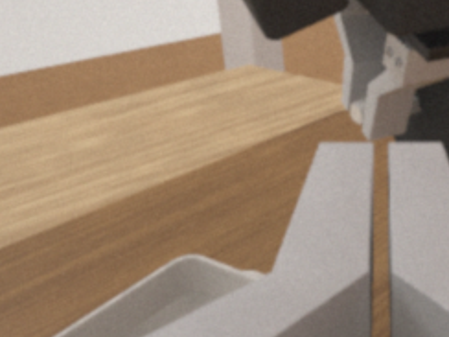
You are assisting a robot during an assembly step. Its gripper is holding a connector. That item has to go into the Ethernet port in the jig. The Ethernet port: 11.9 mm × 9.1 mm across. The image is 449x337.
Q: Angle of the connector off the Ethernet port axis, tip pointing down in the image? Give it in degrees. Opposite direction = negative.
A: 0
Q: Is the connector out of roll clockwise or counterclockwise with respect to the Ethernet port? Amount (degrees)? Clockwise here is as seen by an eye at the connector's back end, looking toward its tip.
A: Hard to tell from this view: probably between 12 degrees clockwise and 27 degrees counterclockwise. A closer look or another angle would help.
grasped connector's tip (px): (413, 101)
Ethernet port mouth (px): (413, 101)
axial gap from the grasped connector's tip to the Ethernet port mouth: 0 mm
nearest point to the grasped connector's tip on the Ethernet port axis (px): (413, 101)
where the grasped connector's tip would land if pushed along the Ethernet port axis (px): (413, 101)
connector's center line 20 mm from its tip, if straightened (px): (380, 108)
